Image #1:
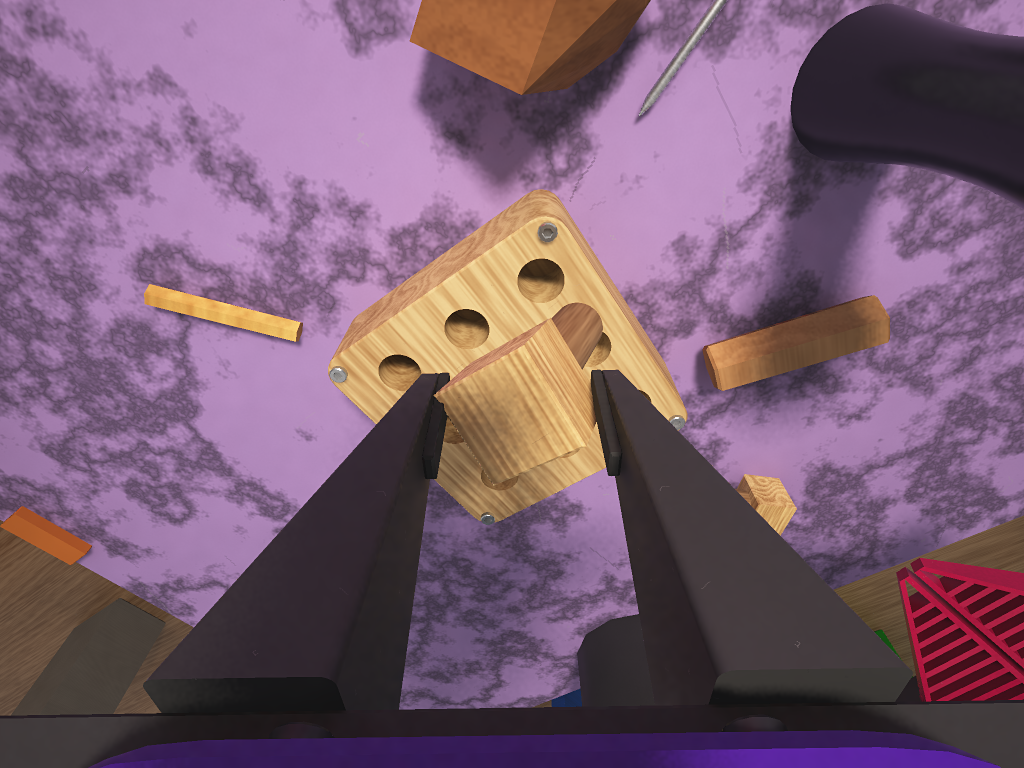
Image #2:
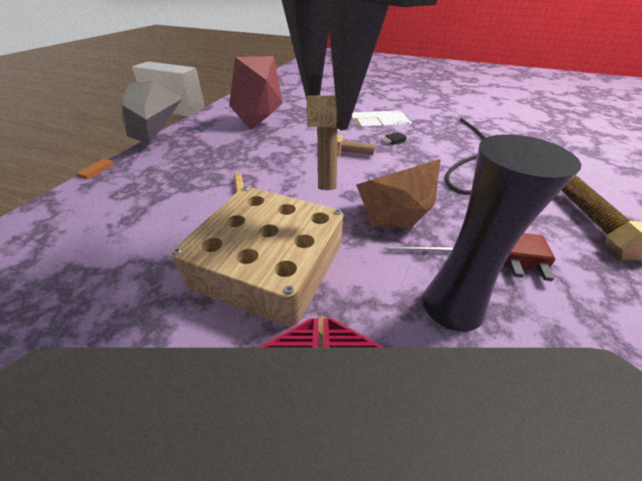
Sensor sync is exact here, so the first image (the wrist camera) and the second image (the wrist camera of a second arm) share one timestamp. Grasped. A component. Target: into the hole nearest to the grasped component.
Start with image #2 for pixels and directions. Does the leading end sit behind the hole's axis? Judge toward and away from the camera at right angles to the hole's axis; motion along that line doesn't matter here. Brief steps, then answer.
Image #2: leading end at (327,188), hole at (319,218)
Image #1: leading end at (577,327), hole at (540,281)
Let g be the gap along the axis, d the offset away from image #2's camera, and s the offset to the right in image #2
s ≈ 5.1 mm
In image #2 it looks 21.8 mm out along the axis: 0.79 g + 0.62 d - 0.01 s = 21.8
In image #1 it looks 13.4 mm out along the axis: 0.38 g - 0.6 d - 0.7 s = 13.4
Solving: g = 33.3 mm, d = -7.2 mm
=> No

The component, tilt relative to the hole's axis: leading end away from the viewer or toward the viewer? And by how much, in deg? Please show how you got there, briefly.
If it were straight, the component would be seen about 57° from end-on
It's seen about 78° from end-on
Its tail end leans 78 - 57 = 21° away from the viewer, so its leading end points toward the viewer
=> Toward, 21°

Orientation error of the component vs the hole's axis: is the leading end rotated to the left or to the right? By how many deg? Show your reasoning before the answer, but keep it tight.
Leading end at (327,188)
50 mm back along its center line: (327,113)
If it were straight, that would be at (329,119)
The difference has a component of 1.9 px to the left
At about 1.56 px/mm, that's 1.9 / 1.56 = 1.2 mm
Its tail end leans asin(1.2 / 50) = 1° that way, so its leading end points to the right
=> Right, 1°
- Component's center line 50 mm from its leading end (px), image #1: (524,397)
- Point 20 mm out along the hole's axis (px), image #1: (543,307)
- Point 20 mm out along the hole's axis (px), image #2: (320,197)
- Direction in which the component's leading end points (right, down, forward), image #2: [0.01, 0.93, 0.37]
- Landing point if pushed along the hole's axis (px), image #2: (326,223)
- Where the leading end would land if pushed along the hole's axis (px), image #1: (567,280)
